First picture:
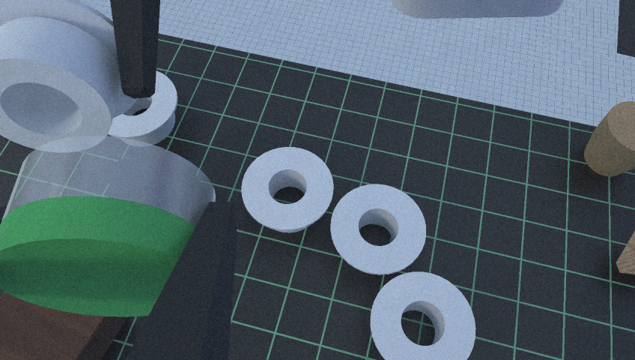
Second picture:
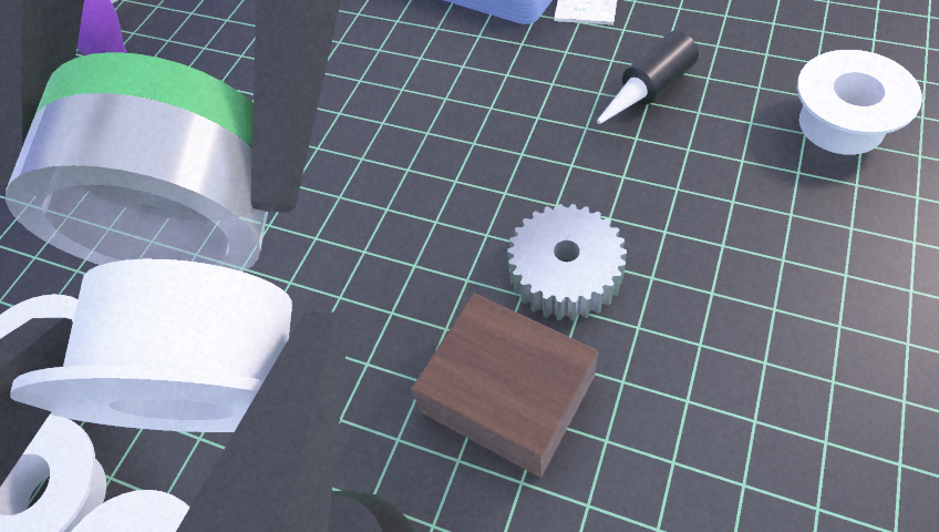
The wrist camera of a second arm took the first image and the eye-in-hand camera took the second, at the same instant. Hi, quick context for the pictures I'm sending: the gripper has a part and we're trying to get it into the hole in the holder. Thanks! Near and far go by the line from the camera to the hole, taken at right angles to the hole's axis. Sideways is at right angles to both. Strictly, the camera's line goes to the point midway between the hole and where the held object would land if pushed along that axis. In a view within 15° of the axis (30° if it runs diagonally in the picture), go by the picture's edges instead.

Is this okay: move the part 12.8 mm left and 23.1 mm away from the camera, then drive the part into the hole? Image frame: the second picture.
No. Swing the part's back end 4° left and 2° towards the camera, pivoting on its leading end. Then make that move, and push it straight in.
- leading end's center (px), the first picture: x=42, y=110
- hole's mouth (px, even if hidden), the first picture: x=123, y=192
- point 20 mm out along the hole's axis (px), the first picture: x=134, y=138
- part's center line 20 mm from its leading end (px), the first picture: x=59, y=66
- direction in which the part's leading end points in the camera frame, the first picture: [0.09, 0.79, -0.61]
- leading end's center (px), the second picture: x=191, y=296
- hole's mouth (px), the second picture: x=139, y=231
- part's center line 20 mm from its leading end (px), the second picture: x=175, y=399
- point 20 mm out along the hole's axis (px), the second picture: x=116, y=313
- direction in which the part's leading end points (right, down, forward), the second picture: [0.00, -0.93, 0.38]
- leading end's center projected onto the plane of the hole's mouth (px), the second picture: x=214, y=201
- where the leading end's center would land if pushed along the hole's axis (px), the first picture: x=20, y=170
